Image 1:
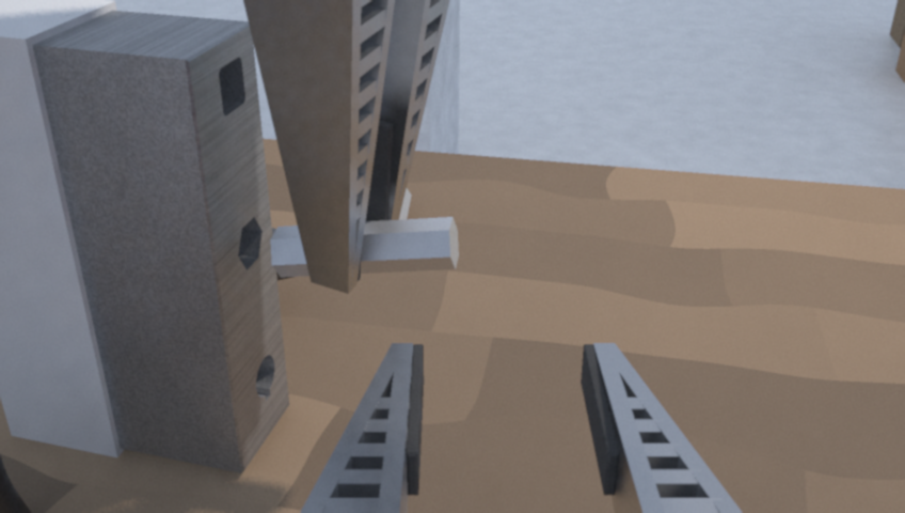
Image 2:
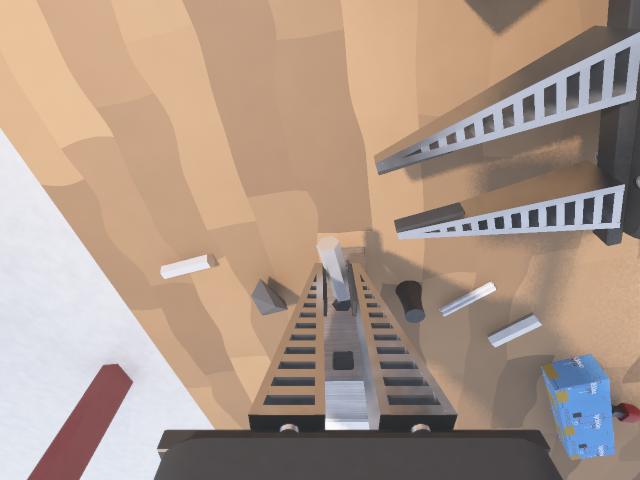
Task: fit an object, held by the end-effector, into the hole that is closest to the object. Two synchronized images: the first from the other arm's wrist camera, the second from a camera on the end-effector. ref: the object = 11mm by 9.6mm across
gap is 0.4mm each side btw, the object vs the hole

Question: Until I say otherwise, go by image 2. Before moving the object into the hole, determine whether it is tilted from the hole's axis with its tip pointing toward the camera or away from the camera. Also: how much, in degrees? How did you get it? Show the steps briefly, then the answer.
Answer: If it were straight, the object would be seen about 46° from end-on
It's seen about 39° from end-on
Its rear end leans 46 - 39 = 7° toward the camera, so its tip points away from the camera
Answer: Away, 7°
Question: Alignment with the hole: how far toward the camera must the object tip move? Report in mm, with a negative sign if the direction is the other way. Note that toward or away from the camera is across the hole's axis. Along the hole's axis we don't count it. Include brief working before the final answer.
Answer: Image 2: tip at [343, 293], hole at [342, 303]
Image 1: tip at [279, 251], hole at [250, 243]
Let g be the gap along the axis, d the offset away from image 2's camera, and s the offset to the right in image 2
s ≈ 0.9 mm
In image 2 it looks 5.4 mm out along the axis: 0.7 g + 0.72 d = 5.4
In image 1 it looks 0.9 mm across the axis (down is positive): 0.83 d + 0.56 s = 0.9
Solving: g = 7.2 mm, d = 0.5 mm
Answer: 0.5
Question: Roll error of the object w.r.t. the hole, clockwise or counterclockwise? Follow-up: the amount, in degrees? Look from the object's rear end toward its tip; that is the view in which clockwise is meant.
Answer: Counterclockwise, 3°
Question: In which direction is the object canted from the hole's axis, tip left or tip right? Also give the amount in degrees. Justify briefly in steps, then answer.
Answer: Tip at [343, 293]
30 mm back along its center line: [331, 256]
If it were straight, that would be at [339, 249]
The difference has a component of 8.3 px left
At about 2.03 px/mm, that's 8.3 / 2.03 = 4.1 mm
Its rear end leans asin(4.1 / 30) = 8° that way, so its tip points right
Answer: Right, 8°
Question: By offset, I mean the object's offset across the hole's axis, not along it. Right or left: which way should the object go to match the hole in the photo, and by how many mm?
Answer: Left, 0.9 mm
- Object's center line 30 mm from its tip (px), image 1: [413, 245]
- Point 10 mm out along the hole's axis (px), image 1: [292, 249]
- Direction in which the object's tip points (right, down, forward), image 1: [-0.98, 0.05, 0.18]
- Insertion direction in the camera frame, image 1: [-0.96, -0.13, 0.23]
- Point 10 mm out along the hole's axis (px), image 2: [341, 290]
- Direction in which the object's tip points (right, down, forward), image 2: [0.24, 0.73, 0.64]
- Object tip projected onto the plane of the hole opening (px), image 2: [344, 303]
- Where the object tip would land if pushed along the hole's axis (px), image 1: [248, 247]
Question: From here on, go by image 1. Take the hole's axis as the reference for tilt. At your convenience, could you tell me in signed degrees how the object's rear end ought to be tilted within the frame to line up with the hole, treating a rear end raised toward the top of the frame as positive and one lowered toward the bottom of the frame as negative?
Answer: -10°
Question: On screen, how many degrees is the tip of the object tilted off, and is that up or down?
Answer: 10°, down
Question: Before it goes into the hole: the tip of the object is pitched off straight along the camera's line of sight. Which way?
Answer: Toward the lens
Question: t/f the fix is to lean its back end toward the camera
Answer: true
